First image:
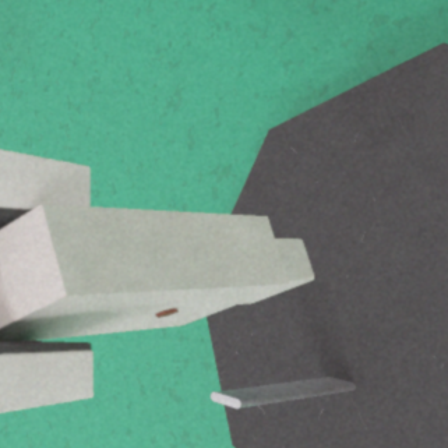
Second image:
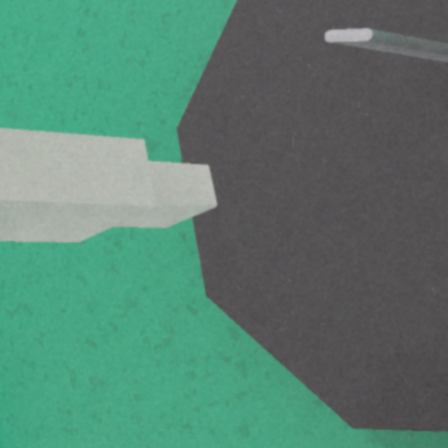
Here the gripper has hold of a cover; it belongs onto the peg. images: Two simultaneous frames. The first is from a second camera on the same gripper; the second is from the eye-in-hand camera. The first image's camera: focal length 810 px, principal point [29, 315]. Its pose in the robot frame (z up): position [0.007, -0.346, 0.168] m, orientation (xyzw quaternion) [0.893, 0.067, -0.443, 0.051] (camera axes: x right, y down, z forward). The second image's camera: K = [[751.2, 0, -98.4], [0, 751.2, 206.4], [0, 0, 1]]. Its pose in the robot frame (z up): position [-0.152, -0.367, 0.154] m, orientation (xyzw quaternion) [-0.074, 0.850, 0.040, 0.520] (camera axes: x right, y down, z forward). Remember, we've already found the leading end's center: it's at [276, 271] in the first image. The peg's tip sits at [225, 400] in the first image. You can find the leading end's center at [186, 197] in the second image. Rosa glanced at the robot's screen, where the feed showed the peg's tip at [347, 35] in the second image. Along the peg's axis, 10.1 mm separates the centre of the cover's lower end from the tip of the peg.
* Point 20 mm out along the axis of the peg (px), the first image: [147, 411]
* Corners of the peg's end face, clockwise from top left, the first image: [211, 391], [240, 400], [239, 409], [210, 400]
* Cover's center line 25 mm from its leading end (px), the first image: [177, 275]
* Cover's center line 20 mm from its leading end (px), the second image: [77, 192]
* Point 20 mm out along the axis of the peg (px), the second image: [249, 17]
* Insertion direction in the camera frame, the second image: [0.89, 0.01, 0.46]
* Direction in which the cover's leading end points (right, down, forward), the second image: [0.93, 0.03, 0.37]
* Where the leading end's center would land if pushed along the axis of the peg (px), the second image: [232, 198]
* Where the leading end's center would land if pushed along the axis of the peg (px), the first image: [314, 271]
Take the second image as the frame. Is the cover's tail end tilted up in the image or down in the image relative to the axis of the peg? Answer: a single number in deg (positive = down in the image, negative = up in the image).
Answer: -0.3
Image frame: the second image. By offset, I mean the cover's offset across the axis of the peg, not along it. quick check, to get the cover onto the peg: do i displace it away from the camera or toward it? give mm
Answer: toward the camera, 14 mm
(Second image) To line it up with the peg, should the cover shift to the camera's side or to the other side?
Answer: the camera's side
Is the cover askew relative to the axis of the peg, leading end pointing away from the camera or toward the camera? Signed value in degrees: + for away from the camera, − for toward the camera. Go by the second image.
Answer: -5.8
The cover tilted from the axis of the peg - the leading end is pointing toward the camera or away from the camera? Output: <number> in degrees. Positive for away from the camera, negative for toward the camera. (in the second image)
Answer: -5.8
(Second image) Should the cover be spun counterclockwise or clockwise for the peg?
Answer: Clockwise
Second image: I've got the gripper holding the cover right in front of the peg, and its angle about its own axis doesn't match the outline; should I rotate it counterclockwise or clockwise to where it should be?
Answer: Rotate it 27.1° clockwise.
